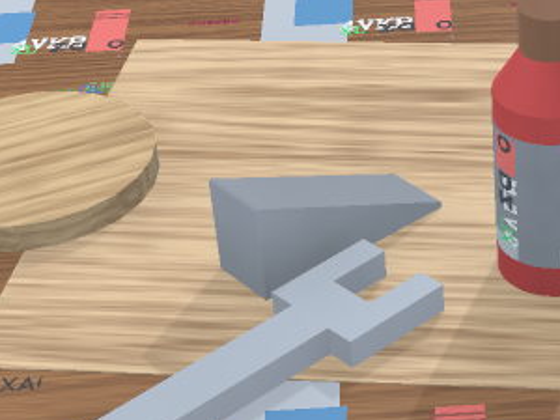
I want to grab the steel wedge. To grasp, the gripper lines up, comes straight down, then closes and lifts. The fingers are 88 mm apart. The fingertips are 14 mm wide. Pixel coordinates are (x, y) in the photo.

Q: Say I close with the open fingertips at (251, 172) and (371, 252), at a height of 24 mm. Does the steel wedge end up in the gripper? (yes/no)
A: yes
